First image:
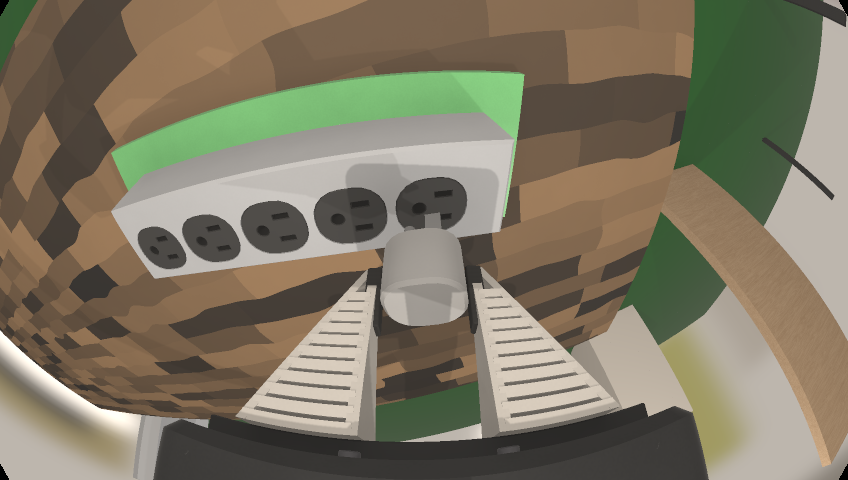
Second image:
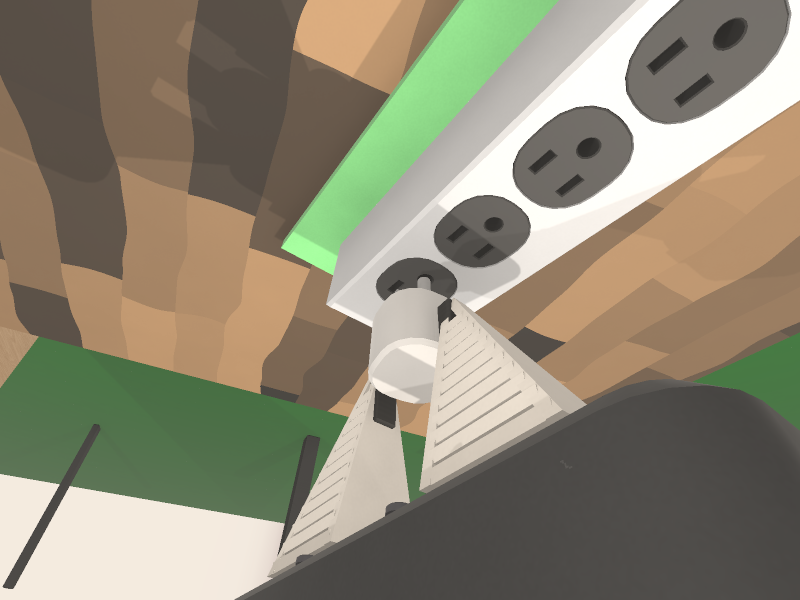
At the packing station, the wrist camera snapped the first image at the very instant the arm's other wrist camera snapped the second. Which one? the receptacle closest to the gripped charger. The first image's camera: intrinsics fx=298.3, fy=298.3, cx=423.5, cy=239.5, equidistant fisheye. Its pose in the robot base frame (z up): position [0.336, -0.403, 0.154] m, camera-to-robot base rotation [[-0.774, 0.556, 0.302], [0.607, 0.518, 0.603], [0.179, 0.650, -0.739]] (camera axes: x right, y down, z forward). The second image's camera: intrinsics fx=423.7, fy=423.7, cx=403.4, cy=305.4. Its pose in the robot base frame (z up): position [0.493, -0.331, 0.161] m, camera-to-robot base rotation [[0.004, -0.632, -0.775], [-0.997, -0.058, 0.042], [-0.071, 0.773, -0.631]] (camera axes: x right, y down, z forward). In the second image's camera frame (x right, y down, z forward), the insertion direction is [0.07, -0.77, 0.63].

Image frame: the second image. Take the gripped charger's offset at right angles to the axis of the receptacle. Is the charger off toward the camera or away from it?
toward
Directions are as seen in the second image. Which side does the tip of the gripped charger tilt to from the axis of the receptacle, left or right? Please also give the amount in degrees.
3 degrees left
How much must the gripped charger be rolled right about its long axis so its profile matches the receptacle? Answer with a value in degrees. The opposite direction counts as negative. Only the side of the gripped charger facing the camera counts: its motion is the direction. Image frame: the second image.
9
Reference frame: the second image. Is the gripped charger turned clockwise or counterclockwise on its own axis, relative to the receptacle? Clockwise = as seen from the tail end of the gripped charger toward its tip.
counterclockwise
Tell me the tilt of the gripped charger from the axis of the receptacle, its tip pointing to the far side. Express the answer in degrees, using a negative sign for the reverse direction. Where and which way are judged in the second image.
9
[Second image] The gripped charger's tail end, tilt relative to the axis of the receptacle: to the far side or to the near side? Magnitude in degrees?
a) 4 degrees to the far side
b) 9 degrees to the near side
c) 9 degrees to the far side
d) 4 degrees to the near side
b
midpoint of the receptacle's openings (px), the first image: (432, 207)
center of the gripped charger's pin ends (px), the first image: (423, 227)
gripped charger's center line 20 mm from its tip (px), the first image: (423, 262)
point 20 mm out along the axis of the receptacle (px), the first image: (442, 235)
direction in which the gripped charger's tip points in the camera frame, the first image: [-0.02, -0.70, 0.72]
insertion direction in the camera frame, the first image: [-0.18, -0.65, 0.74]
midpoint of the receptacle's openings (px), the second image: (416, 287)
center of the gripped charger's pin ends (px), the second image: (416, 291)
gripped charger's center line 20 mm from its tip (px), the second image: (416, 328)
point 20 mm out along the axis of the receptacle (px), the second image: (413, 327)
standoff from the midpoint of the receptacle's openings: 8.4 mm
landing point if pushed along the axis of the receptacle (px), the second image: (417, 275)
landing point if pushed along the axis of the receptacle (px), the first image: (419, 215)
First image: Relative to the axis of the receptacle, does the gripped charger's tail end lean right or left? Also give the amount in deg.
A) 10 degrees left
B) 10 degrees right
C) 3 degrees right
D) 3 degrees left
A
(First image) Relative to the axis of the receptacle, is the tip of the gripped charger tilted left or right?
right
